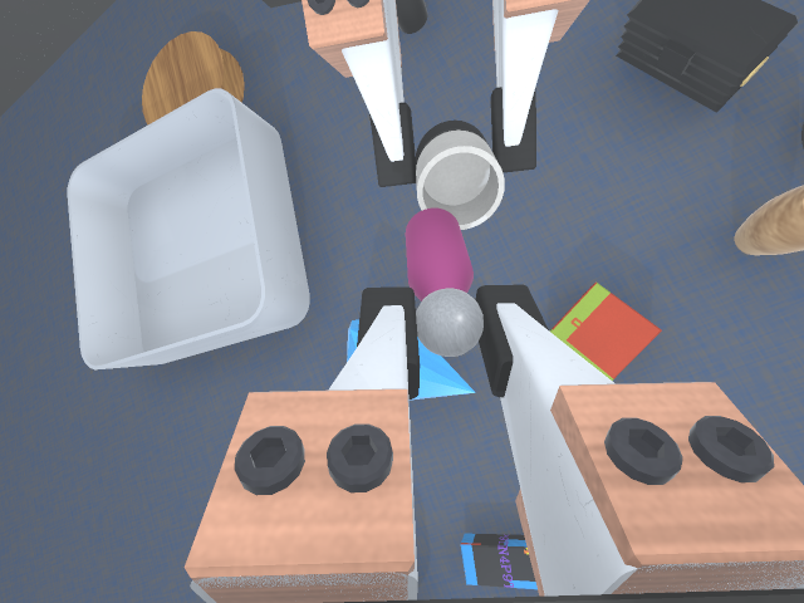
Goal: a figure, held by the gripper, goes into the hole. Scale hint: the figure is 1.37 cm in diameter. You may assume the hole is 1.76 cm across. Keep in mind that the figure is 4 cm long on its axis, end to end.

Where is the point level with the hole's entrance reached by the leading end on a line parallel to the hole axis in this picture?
(432, 231)

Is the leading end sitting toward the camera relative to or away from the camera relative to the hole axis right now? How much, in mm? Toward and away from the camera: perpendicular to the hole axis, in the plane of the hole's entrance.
away, 9 mm

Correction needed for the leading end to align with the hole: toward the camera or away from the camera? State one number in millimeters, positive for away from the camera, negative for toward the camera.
-9

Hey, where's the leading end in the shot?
(432, 232)

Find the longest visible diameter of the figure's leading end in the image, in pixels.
51 px

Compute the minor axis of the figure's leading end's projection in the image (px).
45 px

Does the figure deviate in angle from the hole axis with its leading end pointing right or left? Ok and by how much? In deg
left, 2.1 degrees

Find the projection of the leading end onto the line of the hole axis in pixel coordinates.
(460, 191)

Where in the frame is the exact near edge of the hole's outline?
(454, 153)

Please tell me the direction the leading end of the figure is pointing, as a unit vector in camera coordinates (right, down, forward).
[-0.02, -0.61, 0.79]

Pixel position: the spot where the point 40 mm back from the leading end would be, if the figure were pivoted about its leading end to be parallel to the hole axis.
(444, 348)

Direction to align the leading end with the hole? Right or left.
right

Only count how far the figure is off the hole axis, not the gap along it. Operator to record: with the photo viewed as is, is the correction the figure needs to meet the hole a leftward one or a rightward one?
Rightward

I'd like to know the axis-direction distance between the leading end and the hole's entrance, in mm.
0 mm

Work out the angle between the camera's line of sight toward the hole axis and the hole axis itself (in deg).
23.7 degrees

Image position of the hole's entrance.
(460, 191)

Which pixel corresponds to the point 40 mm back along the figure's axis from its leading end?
(452, 345)
